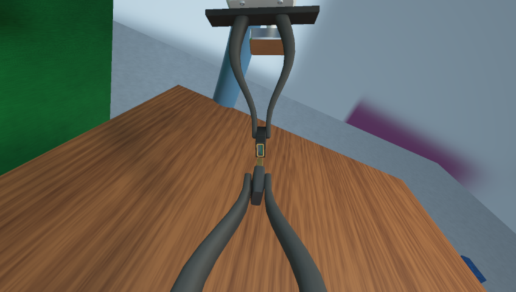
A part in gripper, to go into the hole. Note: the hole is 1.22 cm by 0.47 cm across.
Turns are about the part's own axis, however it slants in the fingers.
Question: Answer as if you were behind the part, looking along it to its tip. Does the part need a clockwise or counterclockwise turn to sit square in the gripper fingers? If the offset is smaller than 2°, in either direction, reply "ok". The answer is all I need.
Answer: counterclockwise
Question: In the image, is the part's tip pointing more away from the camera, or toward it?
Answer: away
